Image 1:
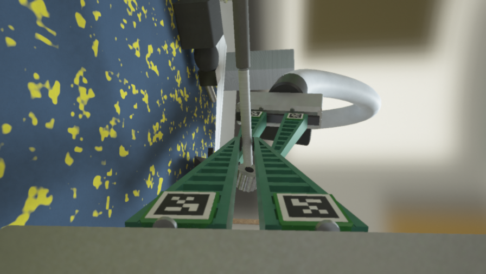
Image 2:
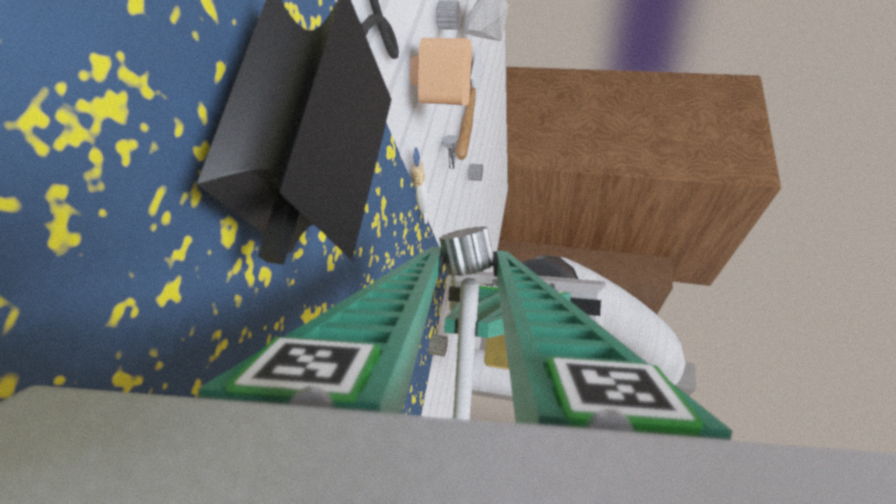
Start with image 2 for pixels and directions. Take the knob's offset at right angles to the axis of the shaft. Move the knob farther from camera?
Yes

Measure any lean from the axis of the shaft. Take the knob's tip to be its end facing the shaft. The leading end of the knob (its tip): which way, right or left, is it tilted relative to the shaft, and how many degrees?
Right, 16°
